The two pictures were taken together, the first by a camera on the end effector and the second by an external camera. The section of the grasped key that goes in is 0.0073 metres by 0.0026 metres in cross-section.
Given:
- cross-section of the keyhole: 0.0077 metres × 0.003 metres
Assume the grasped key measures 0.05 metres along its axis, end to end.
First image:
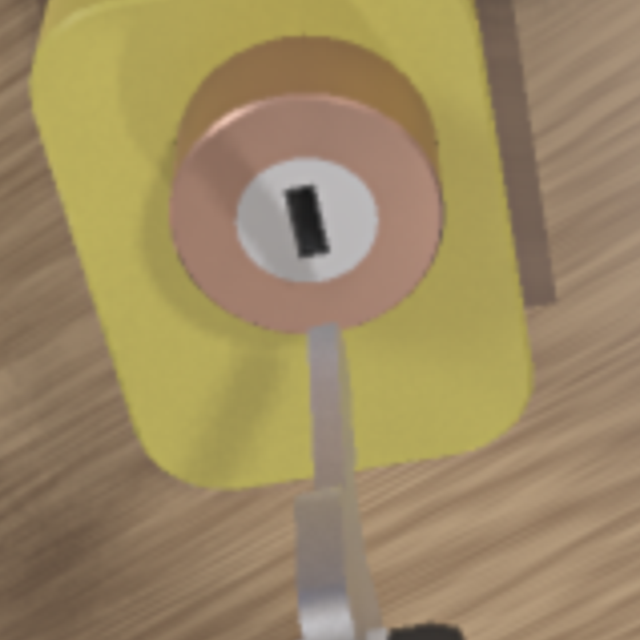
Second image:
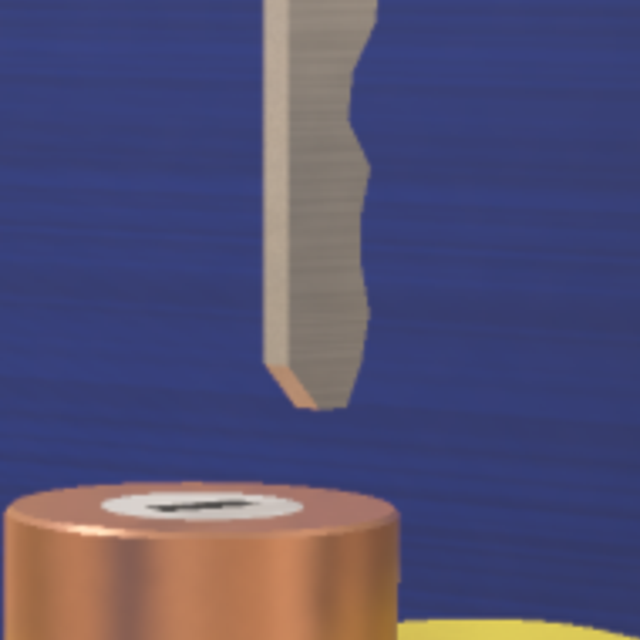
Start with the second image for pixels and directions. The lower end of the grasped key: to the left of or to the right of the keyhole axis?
right
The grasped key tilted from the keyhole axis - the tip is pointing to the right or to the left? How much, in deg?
1° right
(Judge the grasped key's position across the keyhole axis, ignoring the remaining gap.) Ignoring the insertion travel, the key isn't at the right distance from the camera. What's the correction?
Bring it closer to the camera.
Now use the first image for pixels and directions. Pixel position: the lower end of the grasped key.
(329, 339)
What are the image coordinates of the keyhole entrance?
(307, 221)
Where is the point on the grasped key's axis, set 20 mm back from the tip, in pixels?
(336, 467)
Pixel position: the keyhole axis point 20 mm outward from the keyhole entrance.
(306, 339)
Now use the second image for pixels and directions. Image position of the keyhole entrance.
(202, 506)
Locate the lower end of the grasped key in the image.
(321, 407)
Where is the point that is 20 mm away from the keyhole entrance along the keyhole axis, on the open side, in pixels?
(205, 203)
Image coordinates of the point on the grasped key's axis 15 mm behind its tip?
(321, 182)
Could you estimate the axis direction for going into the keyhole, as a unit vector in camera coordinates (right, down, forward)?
[0.00, 0.99, 0.15]
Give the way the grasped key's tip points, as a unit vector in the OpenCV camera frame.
[0.01, 0.99, 0.13]
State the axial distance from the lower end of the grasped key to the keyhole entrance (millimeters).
6
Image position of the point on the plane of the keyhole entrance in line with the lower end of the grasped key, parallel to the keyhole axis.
(319, 497)
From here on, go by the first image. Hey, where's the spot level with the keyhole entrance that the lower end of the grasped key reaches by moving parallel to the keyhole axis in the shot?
(328, 304)
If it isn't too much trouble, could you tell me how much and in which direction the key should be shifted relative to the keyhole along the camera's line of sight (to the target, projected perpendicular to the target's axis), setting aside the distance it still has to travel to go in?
9 mm toward the camera
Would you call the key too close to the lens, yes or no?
No
